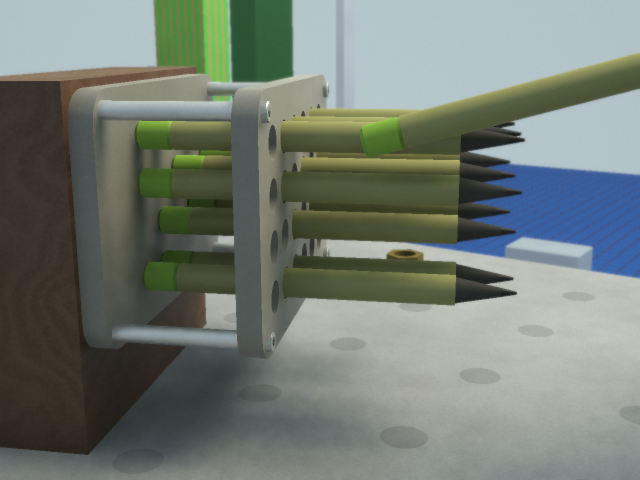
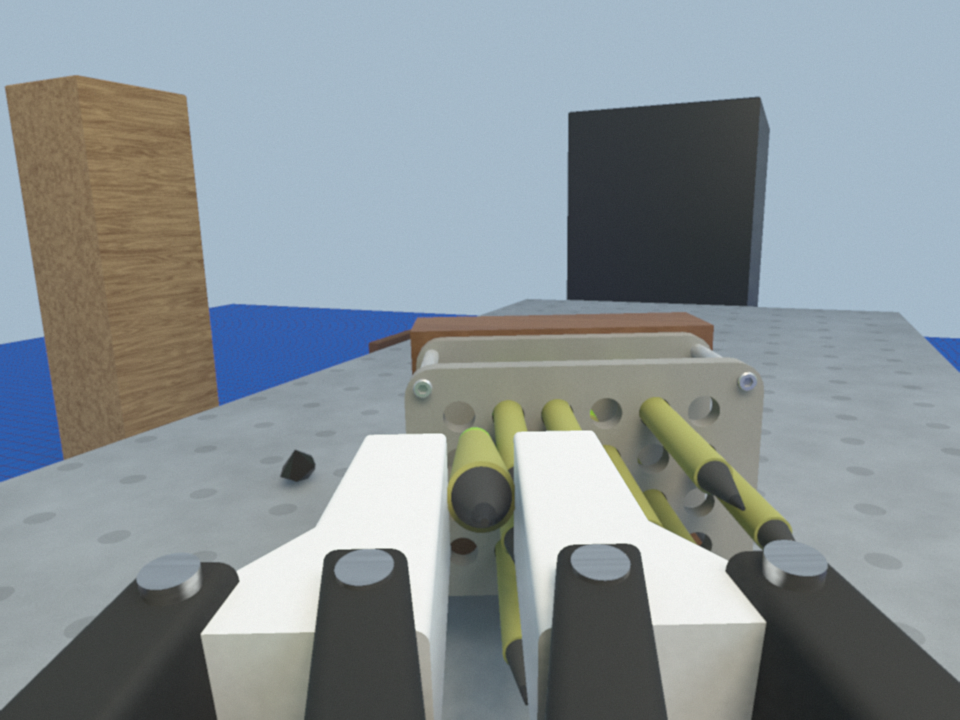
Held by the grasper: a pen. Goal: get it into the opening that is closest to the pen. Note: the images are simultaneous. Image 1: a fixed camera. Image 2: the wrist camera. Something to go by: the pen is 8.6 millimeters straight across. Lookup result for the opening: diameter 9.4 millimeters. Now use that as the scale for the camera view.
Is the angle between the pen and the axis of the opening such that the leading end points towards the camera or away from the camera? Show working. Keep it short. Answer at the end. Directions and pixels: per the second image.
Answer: If it were straight, the pen would be seen about 19° from end-on
It's seen about 4° from end-on
Its back end leans 19 - 4 = 15° towards the camera, so its leading end points away from the camera
Answer: Away
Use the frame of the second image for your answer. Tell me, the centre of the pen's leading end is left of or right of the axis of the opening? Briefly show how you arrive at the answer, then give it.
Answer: Leading end at (474, 444), opening at (459, 416)
Gap along the axis ≈ 23.3 mm
Pushed straight in, it lands at (474, 417)
Its miss has a component of 15.5 px right
Scale that way ≈ 3.48 px/mm
Offset = 15.5 / 3.48 = 4.5 mm
Answer: Right
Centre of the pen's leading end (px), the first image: (363, 142)
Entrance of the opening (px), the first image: (272, 142)
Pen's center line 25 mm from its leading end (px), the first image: (457, 118)
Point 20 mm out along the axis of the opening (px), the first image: (348, 143)
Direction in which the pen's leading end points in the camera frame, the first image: [-0.95, 0.23, 0.22]
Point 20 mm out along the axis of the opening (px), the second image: (457, 439)
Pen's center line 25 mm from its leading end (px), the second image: (475, 452)
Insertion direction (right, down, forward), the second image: [-0.01, -0.21, 0.98]
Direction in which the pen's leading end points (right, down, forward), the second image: [-0.02, 0.05, 1.00]
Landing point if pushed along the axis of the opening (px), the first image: (276, 141)
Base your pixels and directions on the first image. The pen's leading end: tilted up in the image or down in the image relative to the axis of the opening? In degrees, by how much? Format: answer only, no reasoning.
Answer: 15 degrees down
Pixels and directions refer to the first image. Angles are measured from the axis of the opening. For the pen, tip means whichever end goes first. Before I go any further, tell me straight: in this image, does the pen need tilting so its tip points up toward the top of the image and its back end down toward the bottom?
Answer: Yes
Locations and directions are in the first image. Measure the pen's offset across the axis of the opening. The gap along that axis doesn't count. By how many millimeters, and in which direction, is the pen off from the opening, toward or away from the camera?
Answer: 4.4 mm away from the camera
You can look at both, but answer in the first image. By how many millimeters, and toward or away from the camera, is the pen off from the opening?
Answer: 4.4 mm away from the camera.
